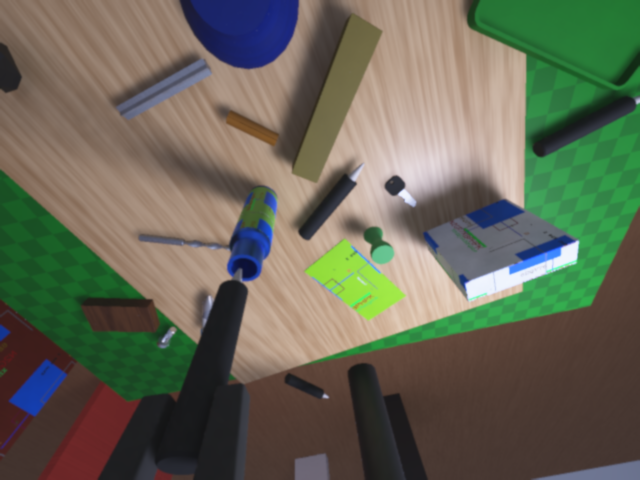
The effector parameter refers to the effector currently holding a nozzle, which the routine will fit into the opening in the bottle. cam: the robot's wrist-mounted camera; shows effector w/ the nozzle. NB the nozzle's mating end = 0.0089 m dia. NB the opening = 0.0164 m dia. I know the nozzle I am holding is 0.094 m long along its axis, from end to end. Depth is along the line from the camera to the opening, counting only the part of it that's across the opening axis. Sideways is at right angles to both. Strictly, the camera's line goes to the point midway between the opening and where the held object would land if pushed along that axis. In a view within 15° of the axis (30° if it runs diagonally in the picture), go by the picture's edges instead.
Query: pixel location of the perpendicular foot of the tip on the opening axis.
[243, 272]

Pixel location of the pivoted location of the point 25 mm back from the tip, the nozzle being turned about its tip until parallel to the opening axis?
[231, 299]

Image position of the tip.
[239, 269]

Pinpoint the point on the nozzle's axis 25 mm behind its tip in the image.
[231, 299]

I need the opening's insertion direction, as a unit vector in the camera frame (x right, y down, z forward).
[-0.08, -0.52, 0.85]

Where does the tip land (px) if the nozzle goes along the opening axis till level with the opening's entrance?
[241, 265]

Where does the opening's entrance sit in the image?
[244, 268]

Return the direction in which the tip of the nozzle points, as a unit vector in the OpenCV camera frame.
[-0.08, -0.52, 0.85]

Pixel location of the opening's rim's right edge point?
[257, 271]

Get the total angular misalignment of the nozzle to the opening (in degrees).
0
